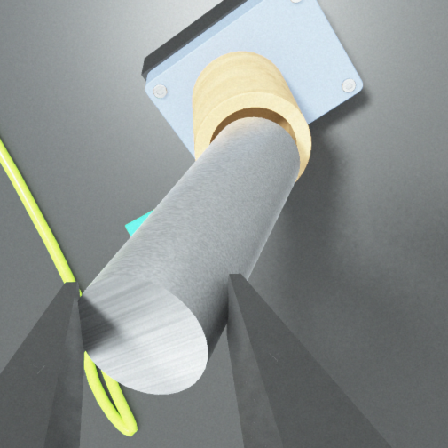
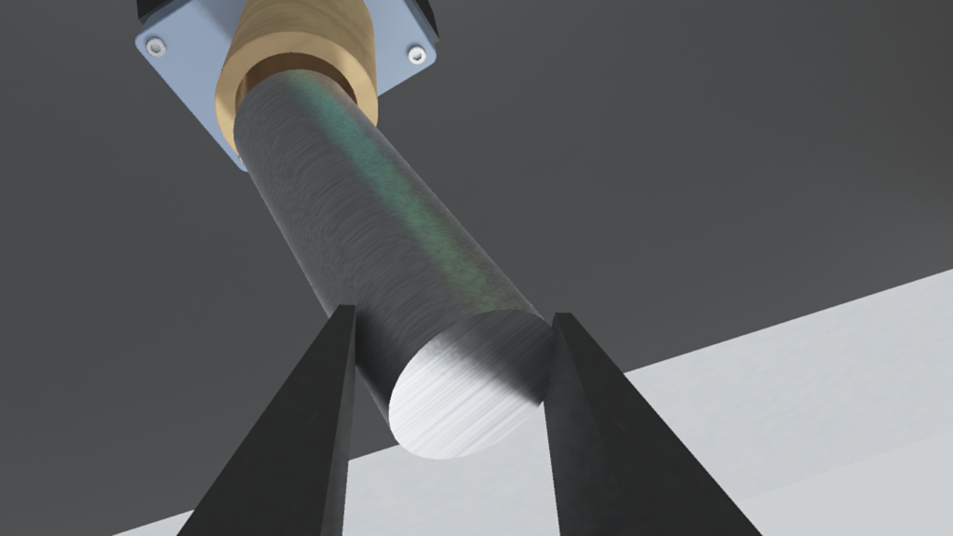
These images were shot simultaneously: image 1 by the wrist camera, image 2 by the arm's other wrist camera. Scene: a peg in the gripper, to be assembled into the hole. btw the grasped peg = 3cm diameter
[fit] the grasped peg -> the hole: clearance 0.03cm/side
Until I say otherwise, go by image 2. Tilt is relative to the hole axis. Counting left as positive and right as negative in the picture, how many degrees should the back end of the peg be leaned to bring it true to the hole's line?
19.5°
